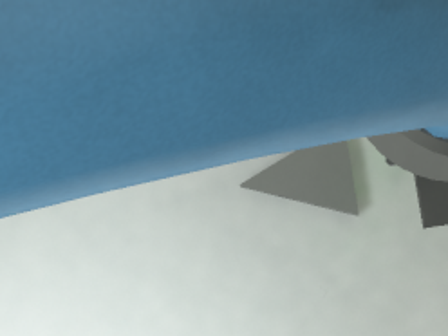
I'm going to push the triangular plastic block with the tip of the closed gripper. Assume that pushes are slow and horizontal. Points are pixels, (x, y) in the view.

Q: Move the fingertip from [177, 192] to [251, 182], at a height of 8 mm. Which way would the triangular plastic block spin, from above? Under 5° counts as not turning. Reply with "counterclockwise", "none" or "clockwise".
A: none
